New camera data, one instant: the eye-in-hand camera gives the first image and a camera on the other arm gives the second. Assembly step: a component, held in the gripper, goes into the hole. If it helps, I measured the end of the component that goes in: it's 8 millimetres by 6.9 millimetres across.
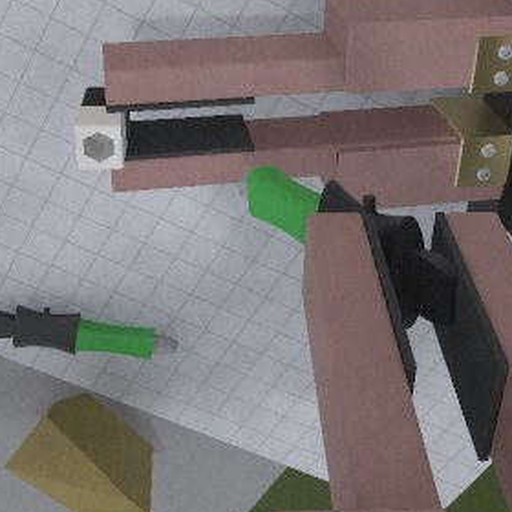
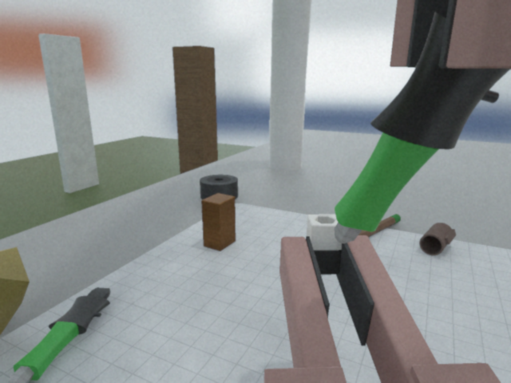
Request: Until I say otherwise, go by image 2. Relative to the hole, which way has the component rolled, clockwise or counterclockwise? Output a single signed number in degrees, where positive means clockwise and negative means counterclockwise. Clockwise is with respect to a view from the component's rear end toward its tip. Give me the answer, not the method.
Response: 0
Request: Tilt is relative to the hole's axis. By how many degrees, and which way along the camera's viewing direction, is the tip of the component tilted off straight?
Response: 21° away from the camera
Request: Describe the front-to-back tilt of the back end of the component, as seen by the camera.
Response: Leaning toward the camera
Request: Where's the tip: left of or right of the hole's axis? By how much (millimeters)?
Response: right, 6.0 mm
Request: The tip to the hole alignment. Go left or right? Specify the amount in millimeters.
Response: left, 6.0 mm
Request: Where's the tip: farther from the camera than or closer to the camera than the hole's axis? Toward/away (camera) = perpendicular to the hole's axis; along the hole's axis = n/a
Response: closer
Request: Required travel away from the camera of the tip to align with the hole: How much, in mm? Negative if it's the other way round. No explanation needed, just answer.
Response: +37.6
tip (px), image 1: (244, 180)
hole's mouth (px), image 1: (98, 148)
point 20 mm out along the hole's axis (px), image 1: (88, 189)
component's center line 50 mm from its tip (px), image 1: (355, 243)
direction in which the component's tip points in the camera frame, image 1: [-0.46, -0.20, 0.86]
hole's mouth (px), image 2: (325, 219)
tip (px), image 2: (340, 238)
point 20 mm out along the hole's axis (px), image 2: (328, 174)
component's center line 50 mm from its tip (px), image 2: (433, 105)
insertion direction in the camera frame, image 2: [0.00, 0.94, 0.33]
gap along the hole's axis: 9.9 mm
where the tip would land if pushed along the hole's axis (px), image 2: (337, 266)
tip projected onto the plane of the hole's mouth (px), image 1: (243, 161)
